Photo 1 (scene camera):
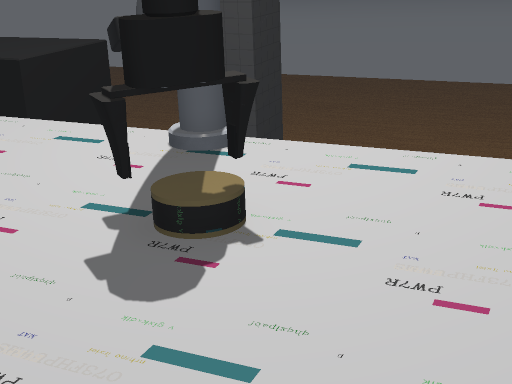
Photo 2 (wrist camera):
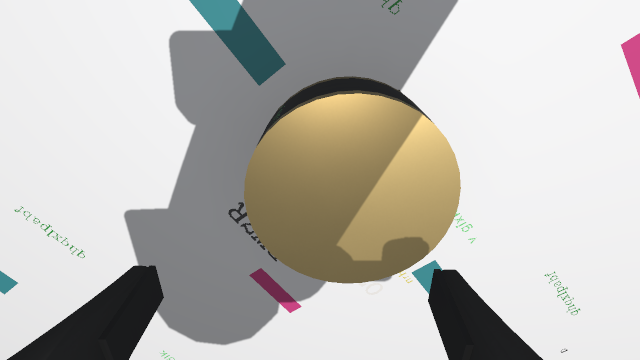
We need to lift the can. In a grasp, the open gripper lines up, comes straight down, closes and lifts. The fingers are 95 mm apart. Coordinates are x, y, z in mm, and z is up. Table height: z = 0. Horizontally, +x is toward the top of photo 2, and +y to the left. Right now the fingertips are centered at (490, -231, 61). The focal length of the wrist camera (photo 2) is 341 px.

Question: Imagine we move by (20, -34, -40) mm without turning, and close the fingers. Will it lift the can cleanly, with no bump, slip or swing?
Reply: No.

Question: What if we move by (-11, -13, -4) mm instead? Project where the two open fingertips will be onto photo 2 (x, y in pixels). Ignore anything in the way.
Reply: (204, 297) and (457, 301)

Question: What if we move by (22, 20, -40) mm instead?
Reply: (143, 175) and (364, 177)

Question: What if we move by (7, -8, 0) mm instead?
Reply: (180, 266) and (458, 270)

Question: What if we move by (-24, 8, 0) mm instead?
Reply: (151, 327) and (399, 331)

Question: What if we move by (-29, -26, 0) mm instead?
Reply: (241, 338) and (486, 342)

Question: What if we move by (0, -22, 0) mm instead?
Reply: (221, 281) and (492, 285)

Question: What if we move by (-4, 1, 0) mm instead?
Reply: (159, 289) and (425, 292)

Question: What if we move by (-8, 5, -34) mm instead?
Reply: (185, 240) and (395, 243)
